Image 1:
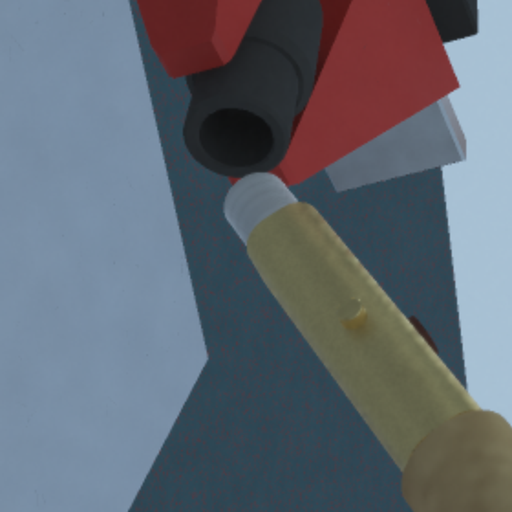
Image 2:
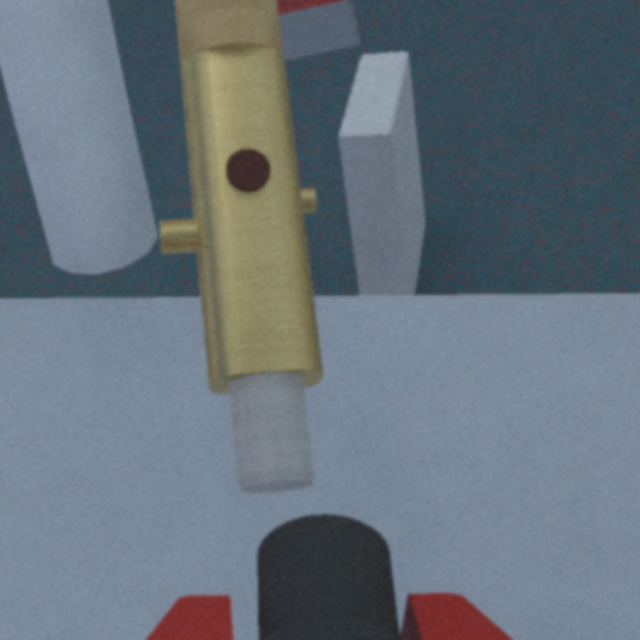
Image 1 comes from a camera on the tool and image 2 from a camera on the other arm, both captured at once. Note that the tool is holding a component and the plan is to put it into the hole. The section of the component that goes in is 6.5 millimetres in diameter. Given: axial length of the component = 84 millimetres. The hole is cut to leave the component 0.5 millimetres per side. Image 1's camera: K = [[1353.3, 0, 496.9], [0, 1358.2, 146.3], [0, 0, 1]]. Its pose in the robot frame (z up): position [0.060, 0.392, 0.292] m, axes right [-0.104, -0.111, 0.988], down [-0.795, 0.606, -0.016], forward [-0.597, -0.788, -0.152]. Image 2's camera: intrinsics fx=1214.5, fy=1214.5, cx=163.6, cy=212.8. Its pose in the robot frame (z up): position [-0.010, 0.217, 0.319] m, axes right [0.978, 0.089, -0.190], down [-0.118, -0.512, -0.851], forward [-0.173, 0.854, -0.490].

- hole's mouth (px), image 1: (235, 139)
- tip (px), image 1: (253, 199)
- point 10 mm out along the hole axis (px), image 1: (221, 204)
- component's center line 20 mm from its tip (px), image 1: (344, 316)
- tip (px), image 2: (276, 486)
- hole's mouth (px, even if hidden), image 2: (323, 552)
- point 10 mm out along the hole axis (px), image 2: (316, 456)
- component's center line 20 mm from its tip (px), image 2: (252, 260)
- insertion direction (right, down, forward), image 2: [-0.05, 0.62, -0.79]
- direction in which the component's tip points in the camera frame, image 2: [0.07, 0.93, -0.37]
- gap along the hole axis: 5.6 mm
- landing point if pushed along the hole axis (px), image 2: (278, 542)
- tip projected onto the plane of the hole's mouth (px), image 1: (260, 163)

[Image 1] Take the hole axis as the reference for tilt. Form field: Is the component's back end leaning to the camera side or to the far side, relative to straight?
The back end leans 11.6° to the camera side.

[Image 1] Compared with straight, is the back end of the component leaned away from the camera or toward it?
Toward the camera

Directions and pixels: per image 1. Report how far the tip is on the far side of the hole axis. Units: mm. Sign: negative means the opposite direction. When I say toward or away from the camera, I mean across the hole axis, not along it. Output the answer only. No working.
2.4

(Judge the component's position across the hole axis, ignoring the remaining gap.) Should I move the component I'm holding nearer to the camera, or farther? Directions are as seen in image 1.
I should move it nearer.

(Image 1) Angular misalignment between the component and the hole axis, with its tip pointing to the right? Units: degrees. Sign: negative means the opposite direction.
-28.7

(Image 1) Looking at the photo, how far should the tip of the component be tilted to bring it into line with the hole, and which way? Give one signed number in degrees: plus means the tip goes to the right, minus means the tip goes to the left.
28.7°

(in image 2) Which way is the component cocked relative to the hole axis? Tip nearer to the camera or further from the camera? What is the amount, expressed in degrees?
further, 30.6°

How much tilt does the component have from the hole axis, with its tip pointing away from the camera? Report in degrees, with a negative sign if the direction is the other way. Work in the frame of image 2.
30.6
